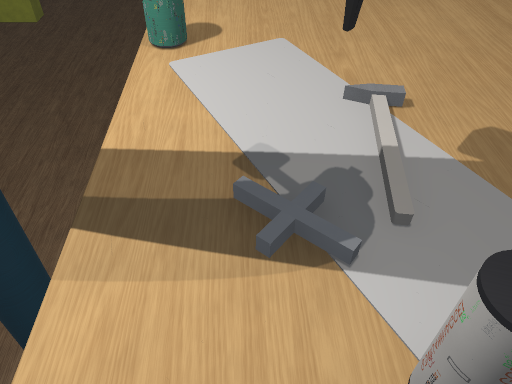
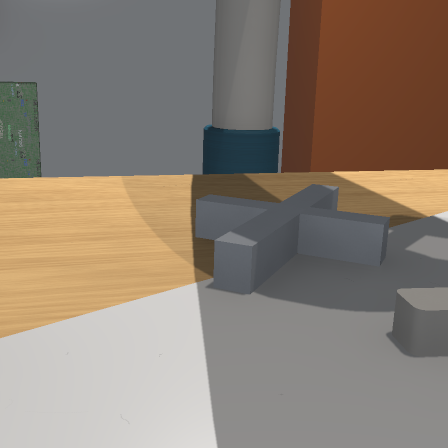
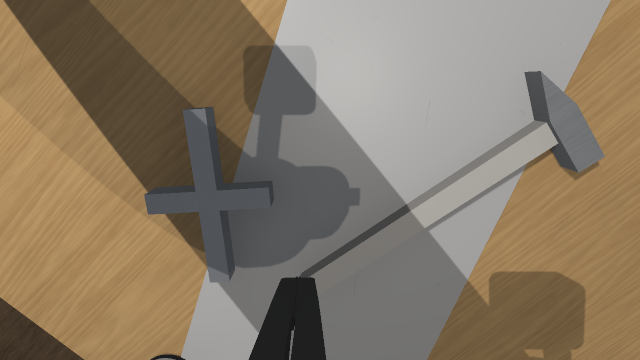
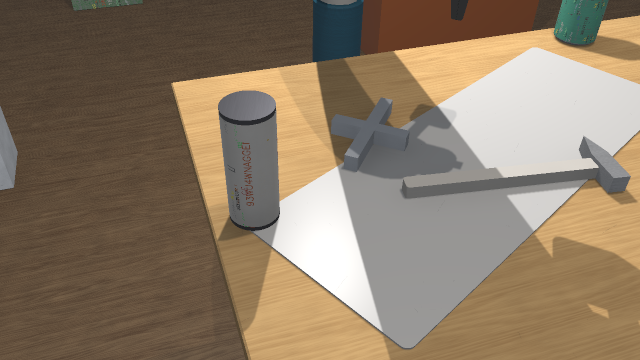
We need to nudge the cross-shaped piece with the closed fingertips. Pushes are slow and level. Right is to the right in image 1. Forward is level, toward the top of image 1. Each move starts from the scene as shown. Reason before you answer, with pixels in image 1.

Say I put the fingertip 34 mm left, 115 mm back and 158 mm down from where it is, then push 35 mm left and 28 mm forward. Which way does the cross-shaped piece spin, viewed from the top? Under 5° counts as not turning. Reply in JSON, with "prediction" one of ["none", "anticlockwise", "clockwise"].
Center of mass: [292, 217]
Path: [301, 253] to [262, 229]
Looking along the push, its line passes 31 mm left of the center of mass.
Pushing on the left turns it clockwise.
Answer: {"prediction": "clockwise"}

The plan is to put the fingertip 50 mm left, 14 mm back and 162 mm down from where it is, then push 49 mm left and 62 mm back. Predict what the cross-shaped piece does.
Center of mass: [292, 217]
Path: [279, 181] to [232, 223]
Looking along the push, its line passes 44 mm right of the center of mass.
Pushing on the right turns it counterclockwise.
Answer: It slides, and turns counterclockwise by about 40° (seen from above).

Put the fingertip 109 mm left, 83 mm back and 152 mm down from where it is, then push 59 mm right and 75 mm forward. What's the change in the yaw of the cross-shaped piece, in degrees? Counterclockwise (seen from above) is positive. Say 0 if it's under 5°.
Center of mass: [292, 217]
Path: [221, 222] to [280, 171]
Looking along the push, its line passes 47 mm left of the center of mass.
Pushing on the left turns it clockwise.
Answer: -41

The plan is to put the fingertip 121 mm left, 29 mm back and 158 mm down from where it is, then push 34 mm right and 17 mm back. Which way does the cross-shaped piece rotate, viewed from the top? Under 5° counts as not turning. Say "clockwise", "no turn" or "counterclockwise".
Center of mass: [292, 217]
Path: [213, 187] to [245, 199]
Looking along the push, its line passes 1 mm left of the center of mass.
That leaves almost no lever to turn it.
Answer: no turn

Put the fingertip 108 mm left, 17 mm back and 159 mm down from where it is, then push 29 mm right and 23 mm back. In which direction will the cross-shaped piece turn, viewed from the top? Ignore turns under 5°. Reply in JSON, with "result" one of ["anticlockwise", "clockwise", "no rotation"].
Center of mass: [292, 217]
Path: [225, 181] to [252, 195]
The line of the push goes through the center of mass.
That leaves almost no lever to turn it.
Answer: {"result": "no rotation"}

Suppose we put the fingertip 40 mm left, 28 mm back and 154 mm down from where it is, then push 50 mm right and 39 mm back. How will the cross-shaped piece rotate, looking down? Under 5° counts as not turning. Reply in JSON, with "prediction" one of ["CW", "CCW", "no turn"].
Center of mass: [292, 217]
Path: [289, 185] to [342, 212]
Looking along the push, its line passes 34 mm left of the center of mass.
Pushing on the left turns it clockwise.
Answer: {"prediction": "CW"}
